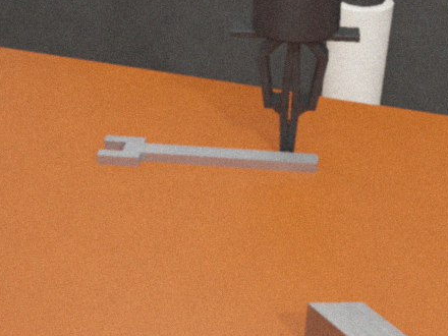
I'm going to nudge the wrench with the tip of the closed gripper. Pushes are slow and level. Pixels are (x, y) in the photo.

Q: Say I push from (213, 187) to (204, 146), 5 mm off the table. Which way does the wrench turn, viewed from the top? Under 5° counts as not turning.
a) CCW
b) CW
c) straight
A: a
